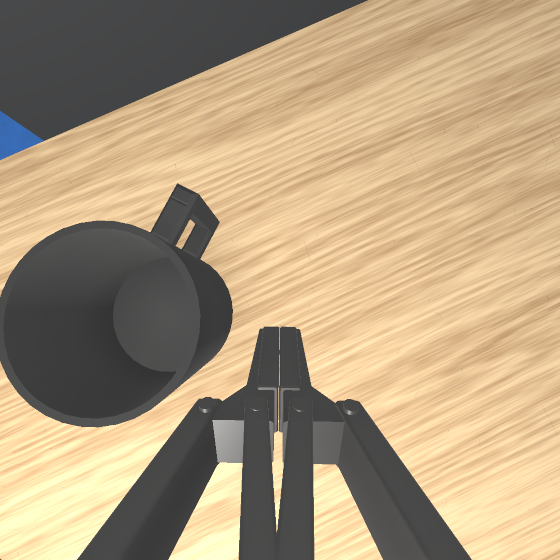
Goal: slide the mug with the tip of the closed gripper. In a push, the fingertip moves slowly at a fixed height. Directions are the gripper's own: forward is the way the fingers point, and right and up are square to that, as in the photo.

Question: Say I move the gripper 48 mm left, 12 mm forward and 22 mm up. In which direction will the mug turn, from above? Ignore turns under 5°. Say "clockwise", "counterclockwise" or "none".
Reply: counterclockwise

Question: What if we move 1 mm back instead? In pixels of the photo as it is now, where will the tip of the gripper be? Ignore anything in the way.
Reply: (279, 348)
